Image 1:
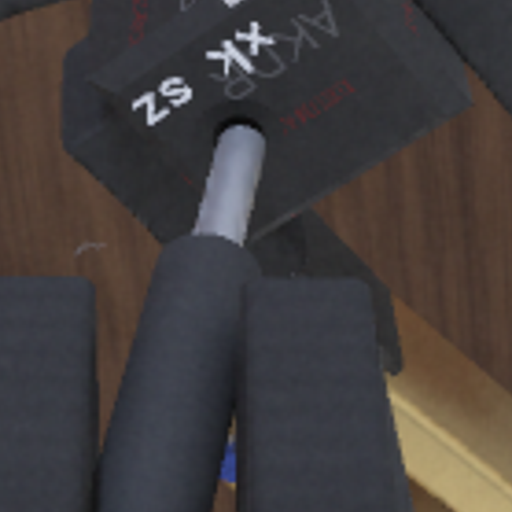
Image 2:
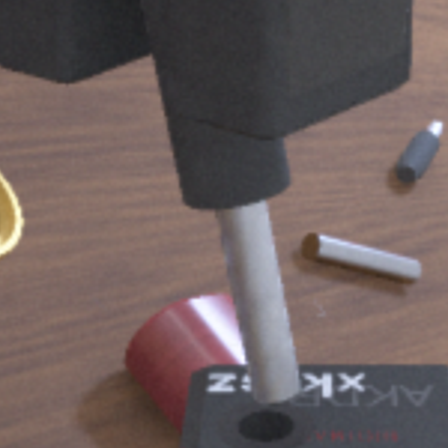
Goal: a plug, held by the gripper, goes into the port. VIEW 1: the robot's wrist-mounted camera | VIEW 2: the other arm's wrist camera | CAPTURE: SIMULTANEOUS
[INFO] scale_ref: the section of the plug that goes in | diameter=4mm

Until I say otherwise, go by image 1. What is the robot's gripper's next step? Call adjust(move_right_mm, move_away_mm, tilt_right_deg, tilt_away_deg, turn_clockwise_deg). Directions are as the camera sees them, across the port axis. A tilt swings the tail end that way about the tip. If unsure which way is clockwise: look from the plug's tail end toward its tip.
adjust(-0.4, 1.2, 10, -1, 0)
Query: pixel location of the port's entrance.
x=238, y=138
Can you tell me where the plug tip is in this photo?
x=243, y=141
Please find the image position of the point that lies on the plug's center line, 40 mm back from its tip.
x=156, y=479
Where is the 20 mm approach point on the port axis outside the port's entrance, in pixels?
x=245, y=282
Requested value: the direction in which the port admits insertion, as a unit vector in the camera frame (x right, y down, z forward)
[0.00, -0.68, 0.74]
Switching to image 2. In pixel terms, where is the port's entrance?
x=265, y=426
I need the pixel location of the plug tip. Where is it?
x=277, y=397
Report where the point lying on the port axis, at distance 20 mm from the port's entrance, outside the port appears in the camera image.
x=260, y=201
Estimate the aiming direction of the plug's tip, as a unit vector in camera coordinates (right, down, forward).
[0.16, 0.82, 0.55]
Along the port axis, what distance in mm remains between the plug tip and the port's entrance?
2.3 mm
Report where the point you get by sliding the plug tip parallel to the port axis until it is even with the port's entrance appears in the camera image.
x=278, y=421
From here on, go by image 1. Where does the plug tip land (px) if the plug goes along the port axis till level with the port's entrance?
x=242, y=126
